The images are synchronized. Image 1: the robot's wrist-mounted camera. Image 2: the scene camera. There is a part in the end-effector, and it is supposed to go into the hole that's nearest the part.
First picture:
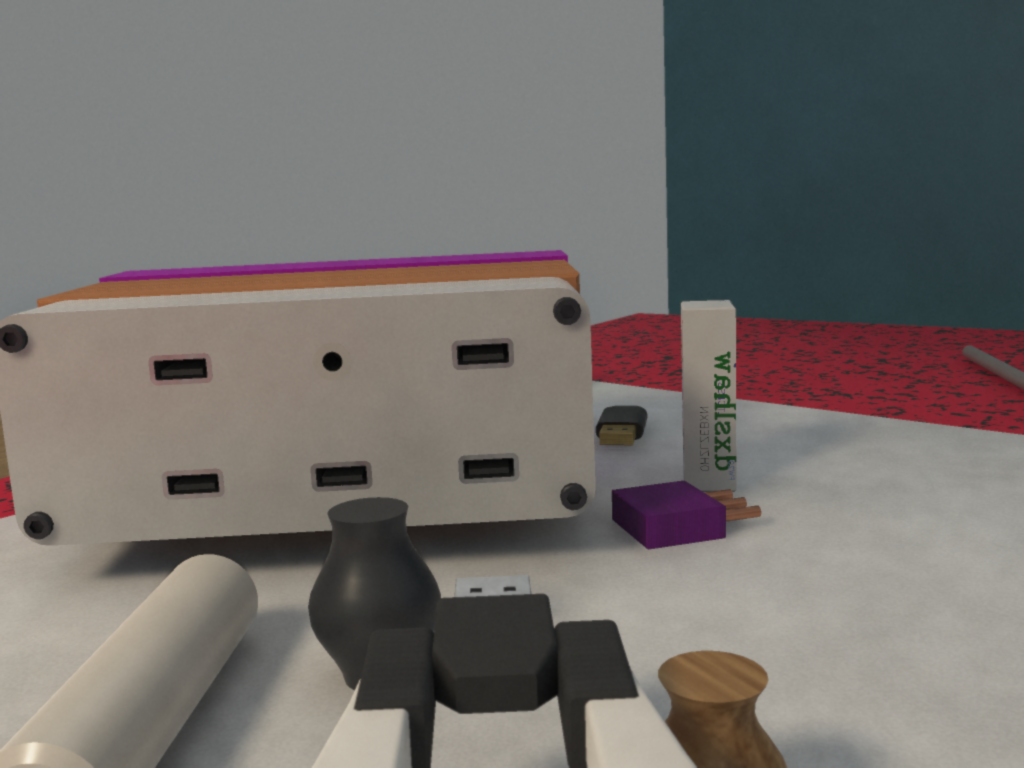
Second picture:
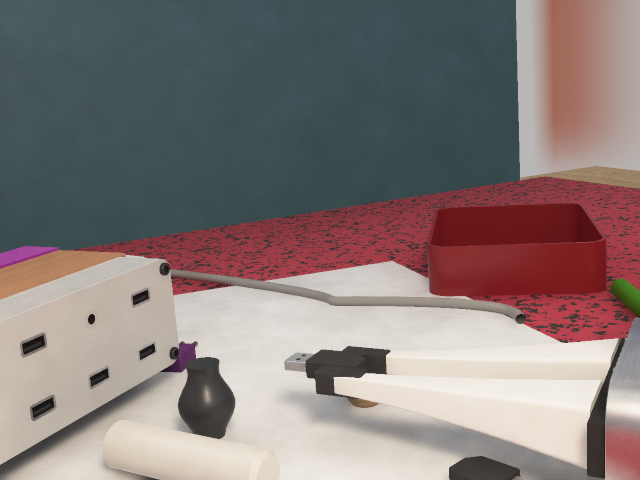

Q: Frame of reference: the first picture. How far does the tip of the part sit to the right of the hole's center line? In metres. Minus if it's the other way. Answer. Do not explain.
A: -0.0001
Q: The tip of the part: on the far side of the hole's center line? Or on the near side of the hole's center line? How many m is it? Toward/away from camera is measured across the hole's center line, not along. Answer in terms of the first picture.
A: Near side, 0.0029 m
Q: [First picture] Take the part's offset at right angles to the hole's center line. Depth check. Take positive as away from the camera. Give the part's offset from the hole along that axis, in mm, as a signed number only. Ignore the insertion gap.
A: -2.9
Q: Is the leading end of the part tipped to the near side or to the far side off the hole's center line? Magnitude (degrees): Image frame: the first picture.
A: 0°
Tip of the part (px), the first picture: [492, 589]
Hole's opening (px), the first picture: [488, 468]
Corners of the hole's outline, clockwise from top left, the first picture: [463, 460], [513, 457], [514, 476], [464, 479]
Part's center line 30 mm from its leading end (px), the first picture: [495, 675]
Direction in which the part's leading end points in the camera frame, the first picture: [-0.03, -0.18, 0.98]
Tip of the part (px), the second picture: [290, 361]
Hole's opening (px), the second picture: [147, 351]
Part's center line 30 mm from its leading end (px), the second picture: [350, 366]
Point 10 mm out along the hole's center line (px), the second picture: [163, 353]
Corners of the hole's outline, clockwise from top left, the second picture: [139, 351], [154, 343], [155, 352], [140, 360]
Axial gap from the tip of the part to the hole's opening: 0.0816 m
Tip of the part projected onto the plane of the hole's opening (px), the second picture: [146, 346]
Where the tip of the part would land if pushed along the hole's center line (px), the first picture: [487, 456]
